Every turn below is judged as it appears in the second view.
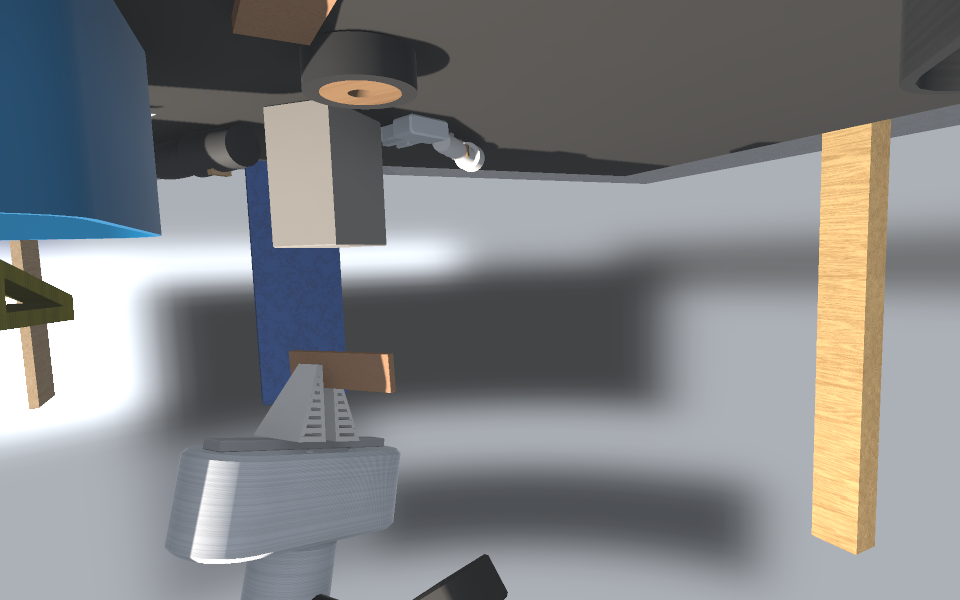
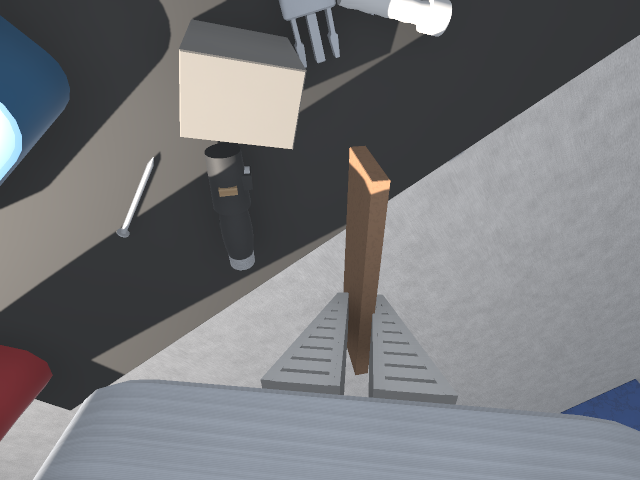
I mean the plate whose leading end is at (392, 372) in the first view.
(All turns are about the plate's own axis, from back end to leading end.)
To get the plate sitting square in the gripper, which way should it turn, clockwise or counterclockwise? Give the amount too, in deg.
clockwise, 17°
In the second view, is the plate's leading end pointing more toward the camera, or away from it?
toward
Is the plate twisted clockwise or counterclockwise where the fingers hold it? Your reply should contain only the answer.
counterclockwise
